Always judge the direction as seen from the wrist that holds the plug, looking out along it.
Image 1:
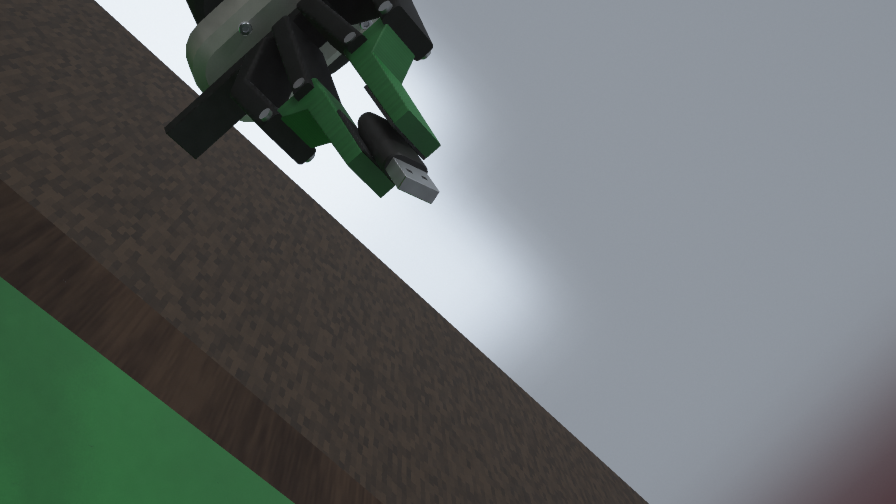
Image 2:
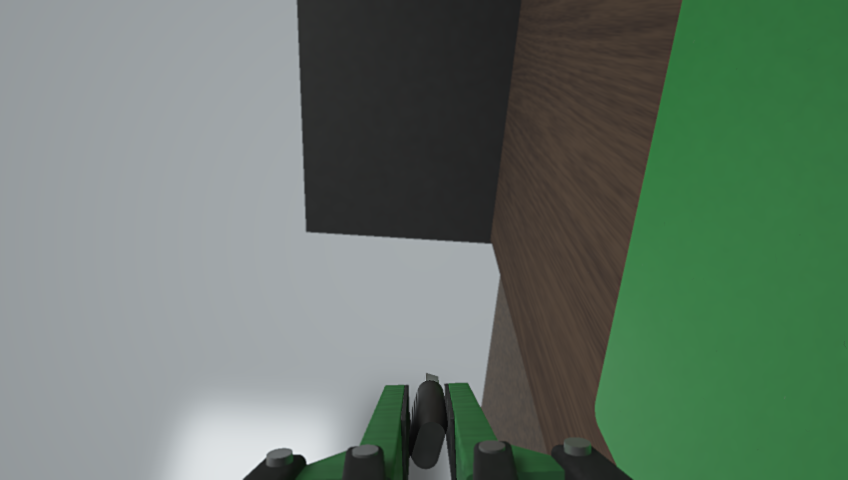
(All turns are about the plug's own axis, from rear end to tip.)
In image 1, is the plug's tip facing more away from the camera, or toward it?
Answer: toward

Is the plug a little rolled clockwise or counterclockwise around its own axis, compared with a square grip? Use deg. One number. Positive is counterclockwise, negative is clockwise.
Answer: -18
